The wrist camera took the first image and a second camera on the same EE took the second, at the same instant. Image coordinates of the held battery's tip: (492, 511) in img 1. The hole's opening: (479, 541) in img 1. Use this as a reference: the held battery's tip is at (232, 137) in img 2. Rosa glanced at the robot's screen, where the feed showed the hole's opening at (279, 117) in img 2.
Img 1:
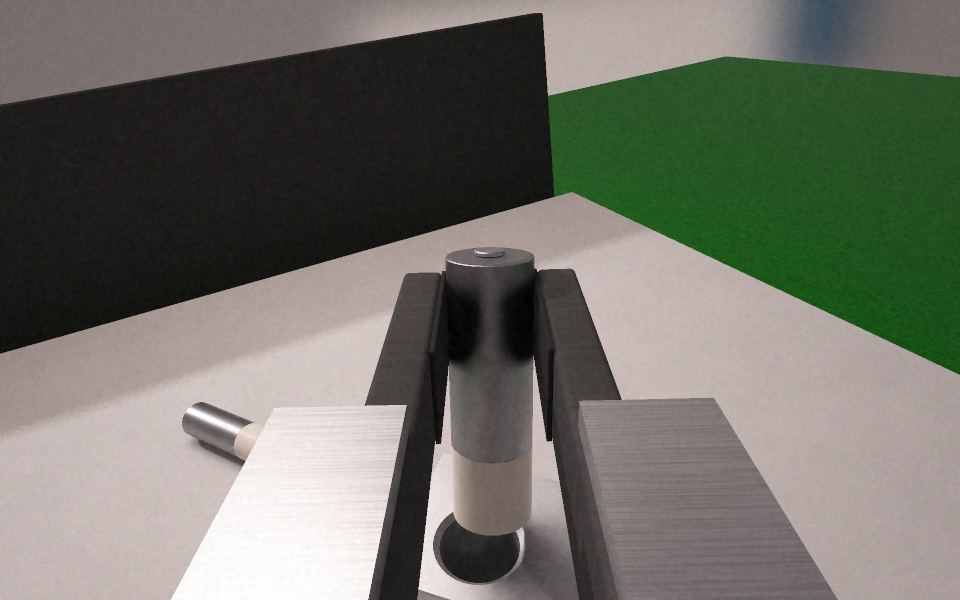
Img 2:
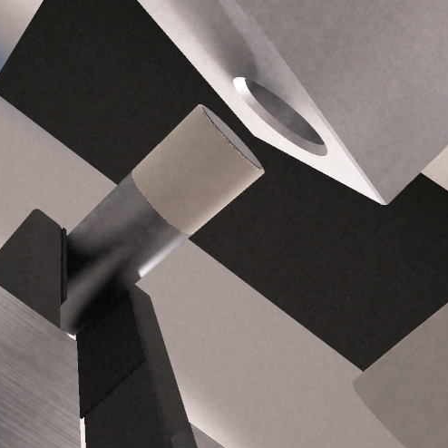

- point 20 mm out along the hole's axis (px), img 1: (477, 491)
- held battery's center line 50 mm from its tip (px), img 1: (490, 335)
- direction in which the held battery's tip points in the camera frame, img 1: [0.02, 0.96, 0.28]
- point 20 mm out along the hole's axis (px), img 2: (213, 189)
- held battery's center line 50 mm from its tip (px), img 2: (83, 275)
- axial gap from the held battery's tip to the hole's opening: 8.8 mm
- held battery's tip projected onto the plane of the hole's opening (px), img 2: (261, 104)
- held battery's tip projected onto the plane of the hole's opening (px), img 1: (493, 532)
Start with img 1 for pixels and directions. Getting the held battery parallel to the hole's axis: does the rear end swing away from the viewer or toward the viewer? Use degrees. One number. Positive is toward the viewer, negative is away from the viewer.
+15
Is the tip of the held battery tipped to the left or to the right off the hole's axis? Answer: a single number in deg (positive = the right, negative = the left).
-1
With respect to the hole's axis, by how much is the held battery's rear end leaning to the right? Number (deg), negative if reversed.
+1
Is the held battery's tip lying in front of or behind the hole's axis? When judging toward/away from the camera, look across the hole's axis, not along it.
behind
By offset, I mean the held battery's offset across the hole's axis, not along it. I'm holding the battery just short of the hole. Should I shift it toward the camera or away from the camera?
I should shift it toward the camera.
